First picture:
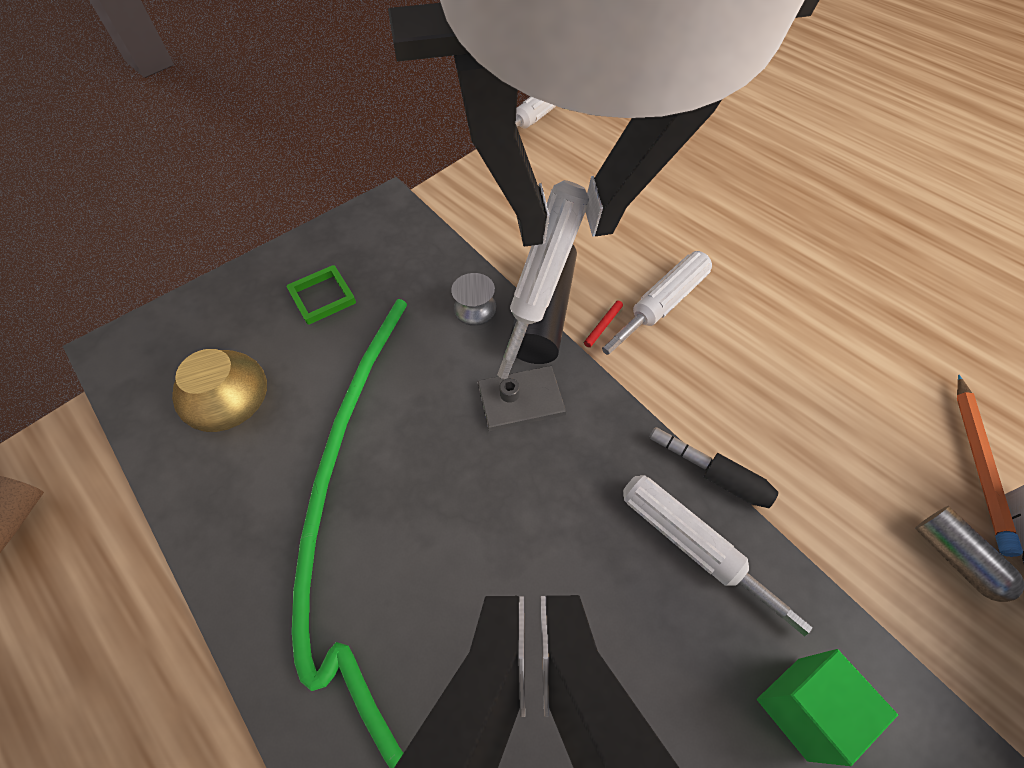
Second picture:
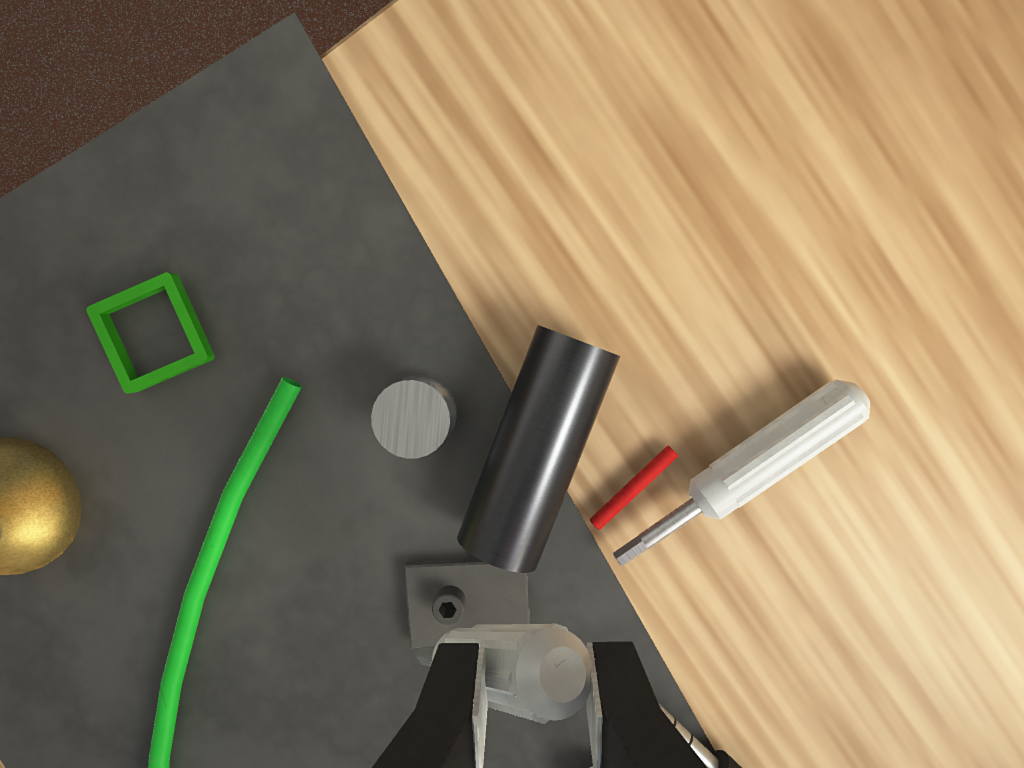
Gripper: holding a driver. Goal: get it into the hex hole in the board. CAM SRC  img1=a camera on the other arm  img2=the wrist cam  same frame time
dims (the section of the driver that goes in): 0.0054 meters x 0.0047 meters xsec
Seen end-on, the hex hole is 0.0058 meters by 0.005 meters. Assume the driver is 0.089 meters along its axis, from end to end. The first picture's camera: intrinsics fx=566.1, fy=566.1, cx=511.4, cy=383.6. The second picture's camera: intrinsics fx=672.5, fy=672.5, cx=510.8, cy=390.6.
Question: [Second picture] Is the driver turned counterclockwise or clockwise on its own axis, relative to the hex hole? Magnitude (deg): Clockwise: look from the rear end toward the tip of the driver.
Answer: Clockwise, 2°
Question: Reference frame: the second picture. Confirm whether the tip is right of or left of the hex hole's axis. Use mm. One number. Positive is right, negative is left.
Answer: -2.2
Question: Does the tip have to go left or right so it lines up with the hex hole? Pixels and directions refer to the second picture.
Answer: Right
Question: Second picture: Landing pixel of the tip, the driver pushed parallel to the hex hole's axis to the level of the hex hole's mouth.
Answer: [435, 626]
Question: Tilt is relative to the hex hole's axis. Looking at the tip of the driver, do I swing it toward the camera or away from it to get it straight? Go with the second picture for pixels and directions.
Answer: Toward
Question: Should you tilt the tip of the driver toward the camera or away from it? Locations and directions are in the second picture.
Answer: toward
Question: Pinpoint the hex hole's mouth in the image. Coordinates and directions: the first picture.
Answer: [509, 386]
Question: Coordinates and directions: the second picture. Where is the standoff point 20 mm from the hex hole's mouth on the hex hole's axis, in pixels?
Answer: [438, 640]
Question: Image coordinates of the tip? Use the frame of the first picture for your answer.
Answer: [502, 376]
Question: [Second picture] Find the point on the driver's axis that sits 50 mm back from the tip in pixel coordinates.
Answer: [485, 663]
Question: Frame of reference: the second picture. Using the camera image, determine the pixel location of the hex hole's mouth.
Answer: [447, 610]
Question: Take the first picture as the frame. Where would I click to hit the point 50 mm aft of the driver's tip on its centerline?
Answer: [539, 276]
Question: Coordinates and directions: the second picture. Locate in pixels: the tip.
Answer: [425, 655]
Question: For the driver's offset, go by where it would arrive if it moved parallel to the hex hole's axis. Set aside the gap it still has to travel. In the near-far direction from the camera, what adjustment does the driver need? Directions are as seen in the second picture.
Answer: Move it nearer the camera.
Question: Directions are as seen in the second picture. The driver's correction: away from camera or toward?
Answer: Toward the camera.
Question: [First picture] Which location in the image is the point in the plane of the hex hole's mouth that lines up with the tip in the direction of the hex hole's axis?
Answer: [503, 396]
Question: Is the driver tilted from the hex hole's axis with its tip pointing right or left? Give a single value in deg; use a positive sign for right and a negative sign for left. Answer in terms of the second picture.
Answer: -15
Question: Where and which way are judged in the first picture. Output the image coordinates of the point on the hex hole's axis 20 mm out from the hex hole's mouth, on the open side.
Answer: [508, 363]
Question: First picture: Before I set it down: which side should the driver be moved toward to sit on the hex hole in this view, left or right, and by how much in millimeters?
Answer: Right, 3.2 millimeters
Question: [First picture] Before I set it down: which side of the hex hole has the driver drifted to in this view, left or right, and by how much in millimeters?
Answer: Left, 3.2 millimeters
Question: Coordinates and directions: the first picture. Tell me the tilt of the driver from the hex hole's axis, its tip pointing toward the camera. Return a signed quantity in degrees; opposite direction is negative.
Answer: +28
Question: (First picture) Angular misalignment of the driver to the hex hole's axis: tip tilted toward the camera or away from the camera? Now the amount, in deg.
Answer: Toward, 28°
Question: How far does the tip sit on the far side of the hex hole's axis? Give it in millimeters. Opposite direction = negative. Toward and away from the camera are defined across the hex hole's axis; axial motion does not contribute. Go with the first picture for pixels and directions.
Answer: -5.8
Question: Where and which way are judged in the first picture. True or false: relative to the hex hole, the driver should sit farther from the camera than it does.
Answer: True
